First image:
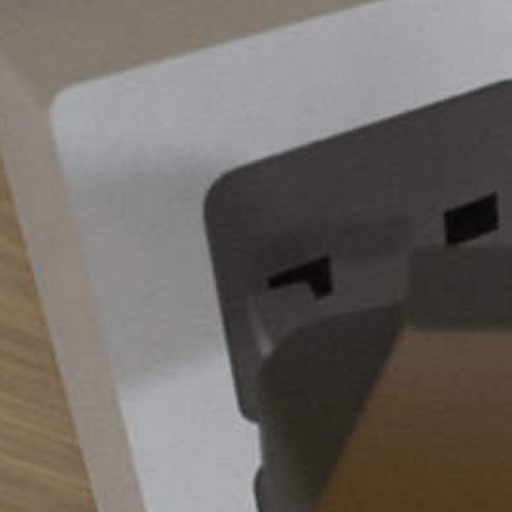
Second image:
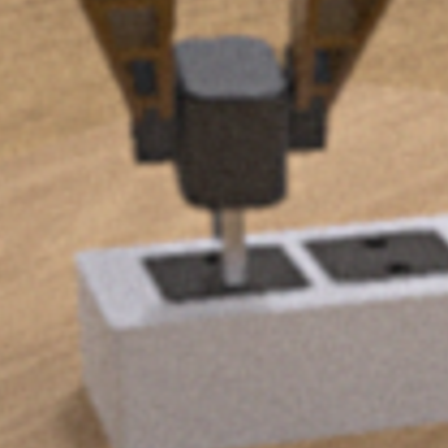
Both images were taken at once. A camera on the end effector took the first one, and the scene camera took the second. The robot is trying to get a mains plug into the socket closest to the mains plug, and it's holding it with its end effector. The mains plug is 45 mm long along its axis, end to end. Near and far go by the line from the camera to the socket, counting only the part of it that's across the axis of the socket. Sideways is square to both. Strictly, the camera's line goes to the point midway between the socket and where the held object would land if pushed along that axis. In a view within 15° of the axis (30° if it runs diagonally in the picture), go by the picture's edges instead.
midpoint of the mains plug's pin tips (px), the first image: (376, 280)
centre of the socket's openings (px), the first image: (389, 252)
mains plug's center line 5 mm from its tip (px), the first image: (391, 305)
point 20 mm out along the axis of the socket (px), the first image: (488, 337)
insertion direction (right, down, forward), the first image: [-0.55, -0.41, 0.73]
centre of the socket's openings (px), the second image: (225, 272)
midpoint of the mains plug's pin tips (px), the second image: (226, 257)
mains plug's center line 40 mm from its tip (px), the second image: (228, 87)
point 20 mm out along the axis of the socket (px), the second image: (220, 183)
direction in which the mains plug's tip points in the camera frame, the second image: [-0.09, 0.92, 0.39]
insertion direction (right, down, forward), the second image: [0.00, 0.97, 0.24]
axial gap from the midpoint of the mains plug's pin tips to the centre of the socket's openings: 4 mm
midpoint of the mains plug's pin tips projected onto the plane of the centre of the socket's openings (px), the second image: (227, 277)
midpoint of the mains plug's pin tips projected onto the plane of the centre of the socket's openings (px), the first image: (356, 262)
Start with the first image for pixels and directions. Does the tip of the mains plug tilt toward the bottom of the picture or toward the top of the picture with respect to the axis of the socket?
up
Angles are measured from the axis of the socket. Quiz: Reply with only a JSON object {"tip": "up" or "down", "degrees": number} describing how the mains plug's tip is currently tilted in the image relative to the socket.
{"tip": "up", "degrees": 9}
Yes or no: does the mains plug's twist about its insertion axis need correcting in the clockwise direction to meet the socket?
No
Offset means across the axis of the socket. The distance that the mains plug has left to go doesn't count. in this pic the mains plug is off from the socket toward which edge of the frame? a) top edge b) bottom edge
b
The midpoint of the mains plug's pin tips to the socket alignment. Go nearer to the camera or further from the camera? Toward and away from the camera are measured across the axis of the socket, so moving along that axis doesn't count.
further
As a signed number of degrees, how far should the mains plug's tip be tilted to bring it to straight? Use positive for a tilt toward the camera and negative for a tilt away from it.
+5°
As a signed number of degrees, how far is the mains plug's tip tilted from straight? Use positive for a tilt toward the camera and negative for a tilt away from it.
-5°
